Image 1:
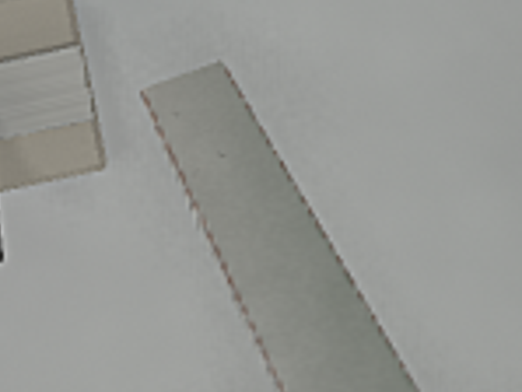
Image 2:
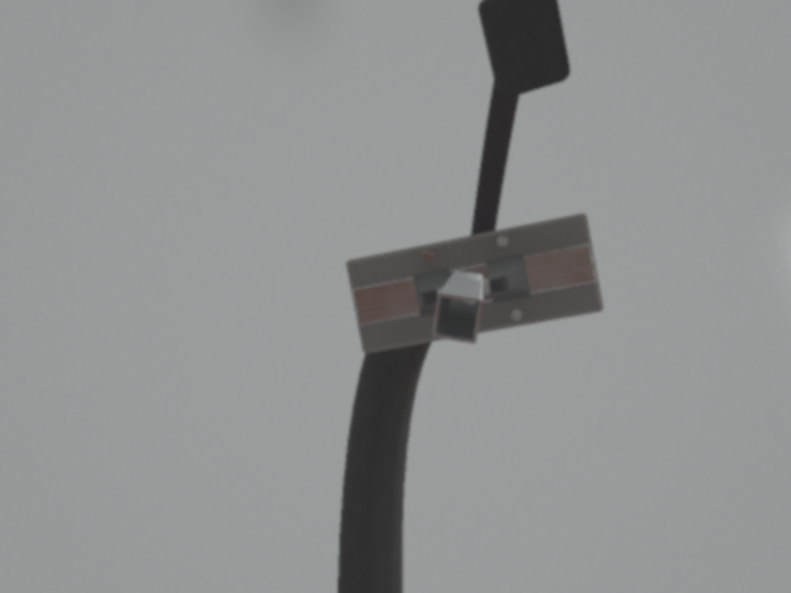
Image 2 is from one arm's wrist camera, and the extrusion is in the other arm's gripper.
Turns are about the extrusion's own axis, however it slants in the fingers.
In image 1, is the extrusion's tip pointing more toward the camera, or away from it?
Away
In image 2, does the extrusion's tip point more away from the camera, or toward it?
Toward
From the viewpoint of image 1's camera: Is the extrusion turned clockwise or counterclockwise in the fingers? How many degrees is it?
19° counterclockwise
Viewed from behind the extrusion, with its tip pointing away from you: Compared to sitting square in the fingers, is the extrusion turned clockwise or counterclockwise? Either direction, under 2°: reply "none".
Counterclockwise
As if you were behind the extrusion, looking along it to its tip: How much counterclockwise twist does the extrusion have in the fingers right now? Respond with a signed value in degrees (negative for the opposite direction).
+19
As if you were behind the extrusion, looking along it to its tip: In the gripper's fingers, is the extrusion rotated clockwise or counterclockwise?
Counterclockwise
